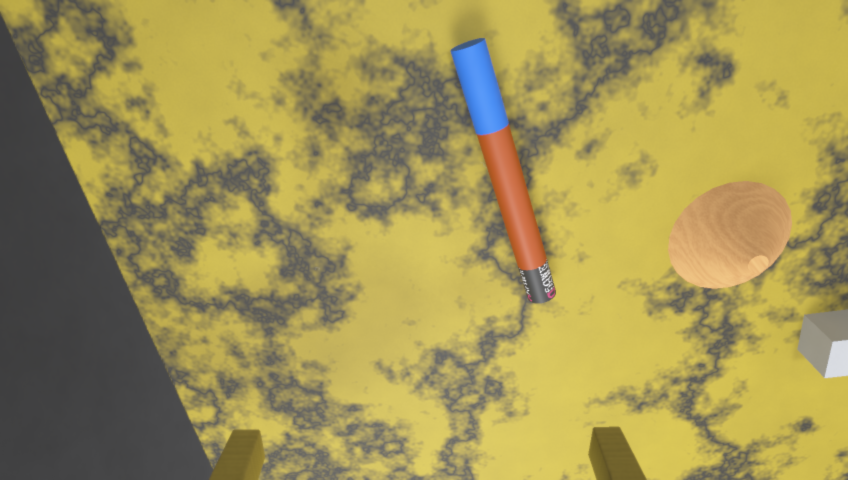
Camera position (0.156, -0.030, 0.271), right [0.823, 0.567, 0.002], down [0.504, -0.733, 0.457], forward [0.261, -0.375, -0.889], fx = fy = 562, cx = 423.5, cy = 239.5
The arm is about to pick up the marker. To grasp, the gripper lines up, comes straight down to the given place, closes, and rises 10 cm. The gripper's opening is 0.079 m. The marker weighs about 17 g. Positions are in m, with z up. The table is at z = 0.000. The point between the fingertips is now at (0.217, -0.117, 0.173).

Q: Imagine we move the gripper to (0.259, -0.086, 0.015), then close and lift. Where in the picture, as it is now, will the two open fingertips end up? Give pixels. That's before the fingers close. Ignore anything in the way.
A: (449, 190) and (610, 188)

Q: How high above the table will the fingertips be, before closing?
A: 0.015 m

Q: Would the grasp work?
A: No.

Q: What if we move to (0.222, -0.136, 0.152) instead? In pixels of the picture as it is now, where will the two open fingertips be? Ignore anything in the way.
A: (265, 434) and (538, 431)

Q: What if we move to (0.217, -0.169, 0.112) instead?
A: (239, 399) and (451, 397)

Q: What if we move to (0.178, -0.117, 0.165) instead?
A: (123, 350) and (458, 347)
